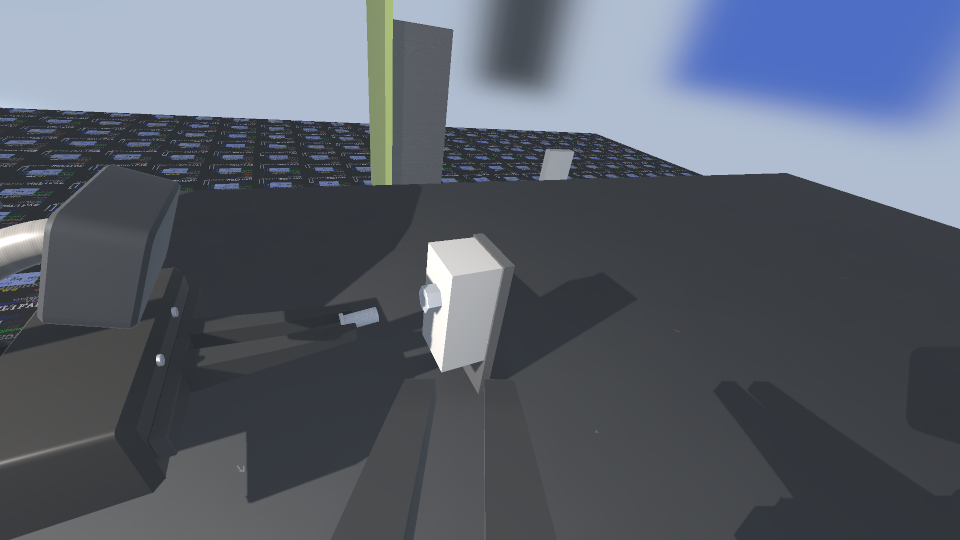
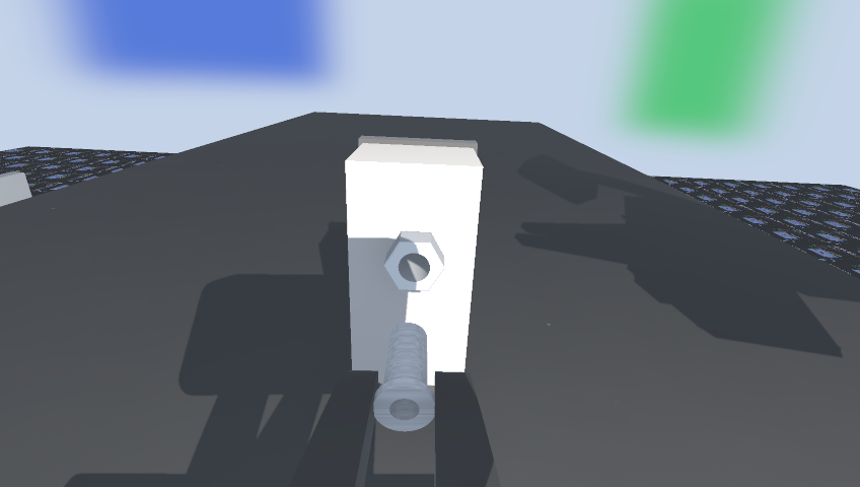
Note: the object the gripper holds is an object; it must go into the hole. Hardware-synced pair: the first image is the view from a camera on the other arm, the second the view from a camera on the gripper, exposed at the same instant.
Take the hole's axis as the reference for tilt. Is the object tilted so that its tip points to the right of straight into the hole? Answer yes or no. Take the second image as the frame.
no
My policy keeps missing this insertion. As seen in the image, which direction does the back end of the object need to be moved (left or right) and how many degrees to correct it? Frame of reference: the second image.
Left, 2 degrees
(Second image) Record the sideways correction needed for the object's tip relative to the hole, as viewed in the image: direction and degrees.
Right, 2°
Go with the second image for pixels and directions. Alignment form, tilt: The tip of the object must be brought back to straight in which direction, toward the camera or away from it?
The tip must be brought back 5° away from the camera.
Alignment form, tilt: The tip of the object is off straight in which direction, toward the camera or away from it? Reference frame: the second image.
The tip is off straight by 5° toward the camera.
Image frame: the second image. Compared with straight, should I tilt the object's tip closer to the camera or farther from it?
Farther from the camera.
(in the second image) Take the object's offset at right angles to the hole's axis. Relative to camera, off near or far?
Far
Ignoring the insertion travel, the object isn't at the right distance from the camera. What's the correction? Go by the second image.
Bring it closer to the camera.
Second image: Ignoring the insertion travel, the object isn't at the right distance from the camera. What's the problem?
It's too far from the camera.
